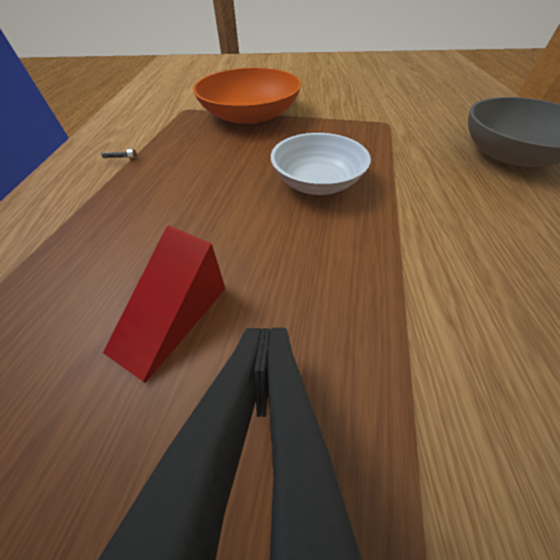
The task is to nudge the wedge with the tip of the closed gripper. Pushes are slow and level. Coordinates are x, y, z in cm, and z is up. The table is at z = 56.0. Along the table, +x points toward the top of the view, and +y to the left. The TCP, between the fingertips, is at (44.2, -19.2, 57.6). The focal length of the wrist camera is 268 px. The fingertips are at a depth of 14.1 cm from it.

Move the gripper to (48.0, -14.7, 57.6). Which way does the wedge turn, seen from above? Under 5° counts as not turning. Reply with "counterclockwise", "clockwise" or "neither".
counterclockwise

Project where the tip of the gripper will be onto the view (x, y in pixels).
(195, 289)

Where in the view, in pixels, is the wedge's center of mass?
(174, 293)
